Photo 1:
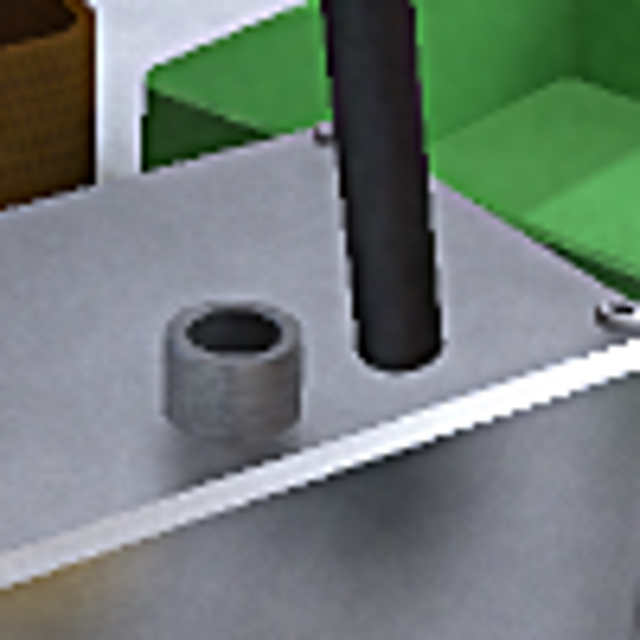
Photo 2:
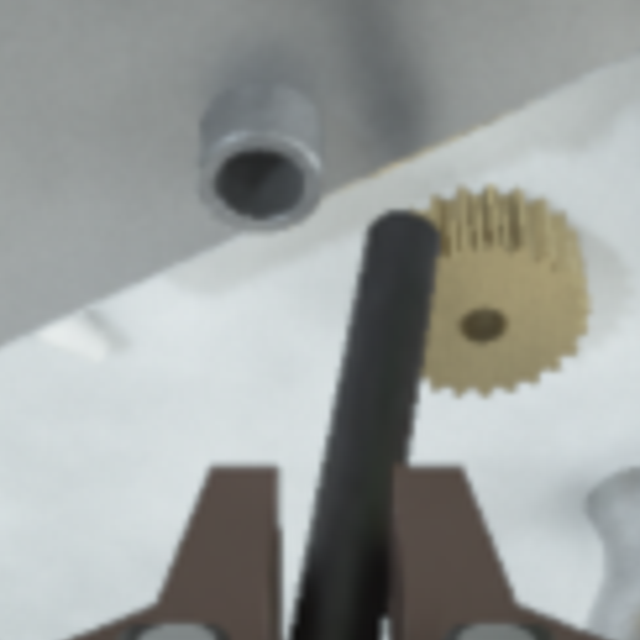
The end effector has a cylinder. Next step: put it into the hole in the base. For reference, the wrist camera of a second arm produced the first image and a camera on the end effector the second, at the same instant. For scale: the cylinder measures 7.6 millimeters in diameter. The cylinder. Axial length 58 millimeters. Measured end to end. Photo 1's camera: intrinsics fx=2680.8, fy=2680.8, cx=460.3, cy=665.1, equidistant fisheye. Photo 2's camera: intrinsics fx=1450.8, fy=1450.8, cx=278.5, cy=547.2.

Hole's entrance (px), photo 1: (234, 330)
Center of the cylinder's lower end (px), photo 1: (400, 354)
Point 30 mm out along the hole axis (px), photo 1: (244, 18)
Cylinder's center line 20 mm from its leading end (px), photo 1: (381, 150)
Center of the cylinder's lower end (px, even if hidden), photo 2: (403, 235)
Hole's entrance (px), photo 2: (260, 186)
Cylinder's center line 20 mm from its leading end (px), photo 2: (379, 379)
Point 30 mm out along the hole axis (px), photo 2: (249, 415)
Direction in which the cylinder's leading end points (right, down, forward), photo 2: [0.16, -0.79, 0.60]
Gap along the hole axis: 0.6 mm
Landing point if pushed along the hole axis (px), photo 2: (403, 231)
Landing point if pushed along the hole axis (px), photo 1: (400, 360)
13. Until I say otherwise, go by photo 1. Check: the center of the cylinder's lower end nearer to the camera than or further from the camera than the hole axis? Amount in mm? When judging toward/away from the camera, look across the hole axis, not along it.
4.1 mm nearer
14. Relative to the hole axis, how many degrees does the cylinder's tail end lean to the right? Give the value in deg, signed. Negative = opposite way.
-8
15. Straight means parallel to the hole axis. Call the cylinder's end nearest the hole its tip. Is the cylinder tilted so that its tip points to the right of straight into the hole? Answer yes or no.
yes
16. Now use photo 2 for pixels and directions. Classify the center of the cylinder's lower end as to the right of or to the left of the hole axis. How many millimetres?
14.1 mm right
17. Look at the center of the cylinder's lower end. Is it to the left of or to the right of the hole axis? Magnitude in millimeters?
14.1 mm right
